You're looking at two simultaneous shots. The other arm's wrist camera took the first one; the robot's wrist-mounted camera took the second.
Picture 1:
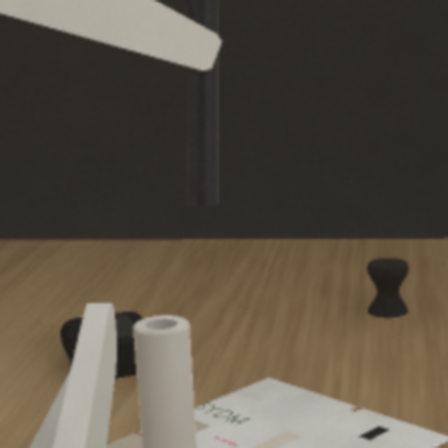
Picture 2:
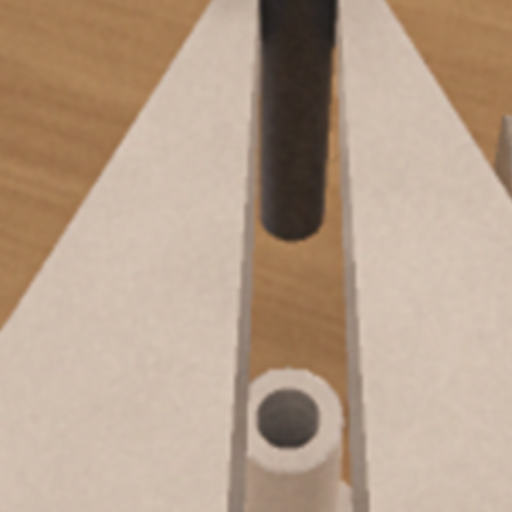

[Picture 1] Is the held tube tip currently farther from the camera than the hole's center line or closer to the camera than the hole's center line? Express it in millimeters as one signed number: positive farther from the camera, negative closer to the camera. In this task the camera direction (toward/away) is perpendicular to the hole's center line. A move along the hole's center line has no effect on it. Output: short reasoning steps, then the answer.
Picture 1: leading end at (203, 202), hole at (161, 324)
Picture 2: leading end at (291, 213), hole at (288, 418)
Let g be the gap along the axis, d the offset away from picture 1's camera, and s the offset to the right in picture 1
s ≈ 11.2 mm
In picture 1 it looks 26.9 mm out along the axis: 0.95 g + 0.32 d - 0.01 s = 26.9
In picture 2 it looks 0.7 mm across the axis (right is positive): -0.99 d + 0.17 s = 0.7
Solving: g = 28.0 mm, d = 1.2 mm
=> 1.2
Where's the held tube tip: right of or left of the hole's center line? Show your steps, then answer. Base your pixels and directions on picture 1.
Leading end at (203, 202), hole at (161, 324)
Gap along the axis ≈ 28.1 mm
Pushed straight in, it lands at (209, 319)
Its miss has a component of 48.1 px right
Scale that way ≈ 4.29 px/mm
Offset = 48.1 / 4.29 = 11.2 mm
=> Right
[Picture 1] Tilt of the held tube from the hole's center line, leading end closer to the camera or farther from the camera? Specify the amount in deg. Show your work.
If it were straight, the held tube would be seen about 77° from end-on
It's seen about 77° from end-on
Its rear end leans 77 - 77 = 0°
=> 0 degrees
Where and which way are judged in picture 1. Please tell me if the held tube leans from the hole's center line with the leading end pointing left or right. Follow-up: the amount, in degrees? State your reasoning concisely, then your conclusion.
Leading end at (203, 202)
30 mm back along its center line: (202, 68)
If it were straight, that would be at (196, 68)
The difference has a component of 6.6 px right
At about 4.58 px/mm, that's 6.6 / 4.58 = 1.4 mm
Its rear end leans asin(1.4 / 30) = 3° that way, so its leading end points left
=> Left, 3 degrees
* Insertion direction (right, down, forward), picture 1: [0.03, 0.95, 0.31]
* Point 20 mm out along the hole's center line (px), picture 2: (287, 343)
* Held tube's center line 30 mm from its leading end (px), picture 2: (297, 39)
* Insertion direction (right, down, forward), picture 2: [0.00, 0.60, 0.80]
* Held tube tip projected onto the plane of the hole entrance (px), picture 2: (292, 330)
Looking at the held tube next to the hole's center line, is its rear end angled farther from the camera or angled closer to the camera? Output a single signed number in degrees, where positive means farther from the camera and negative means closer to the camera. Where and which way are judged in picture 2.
3
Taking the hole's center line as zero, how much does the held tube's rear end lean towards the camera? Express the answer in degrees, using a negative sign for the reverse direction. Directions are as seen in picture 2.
-3
